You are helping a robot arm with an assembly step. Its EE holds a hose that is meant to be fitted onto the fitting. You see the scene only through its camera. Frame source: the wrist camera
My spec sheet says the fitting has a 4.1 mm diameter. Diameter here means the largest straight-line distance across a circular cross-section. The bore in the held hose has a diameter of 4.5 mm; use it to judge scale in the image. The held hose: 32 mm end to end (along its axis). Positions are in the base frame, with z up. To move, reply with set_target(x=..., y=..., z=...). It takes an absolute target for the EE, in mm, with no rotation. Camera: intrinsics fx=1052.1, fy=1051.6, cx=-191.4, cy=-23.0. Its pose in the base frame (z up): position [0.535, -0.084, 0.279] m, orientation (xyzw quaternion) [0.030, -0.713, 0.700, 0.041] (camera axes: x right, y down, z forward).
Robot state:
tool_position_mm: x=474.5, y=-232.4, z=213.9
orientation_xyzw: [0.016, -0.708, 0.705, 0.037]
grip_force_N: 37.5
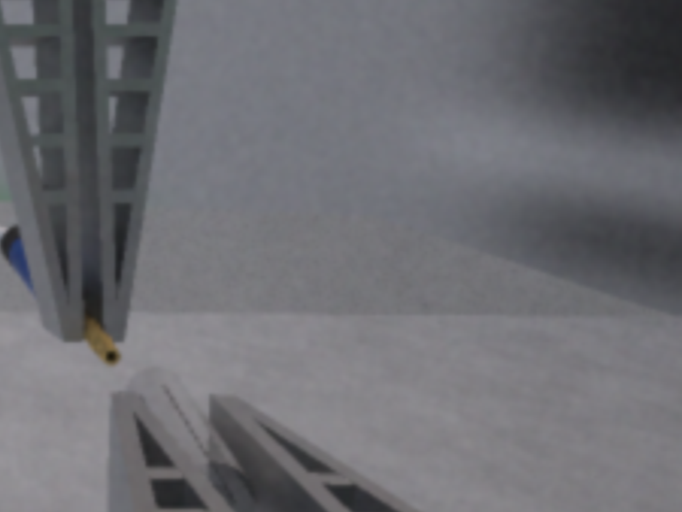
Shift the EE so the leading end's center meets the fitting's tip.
set_target(x=475.5, y=-251.6, z=212.9)
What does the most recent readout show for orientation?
[0.016, -0.708, 0.705, 0.037]
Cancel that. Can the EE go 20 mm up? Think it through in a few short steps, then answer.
Now at x=474.5, y=-232.4, z=213.9
Move by x=0.0, y=0.0, z=20.0
x: 474.5 + 0.0 = 474.5
y: -232.4 + 0.0 = -232.4
z: 213.9 + 20.0 = 233.9
Answer: set_target(x=474.5, y=-232.4, z=233.9)
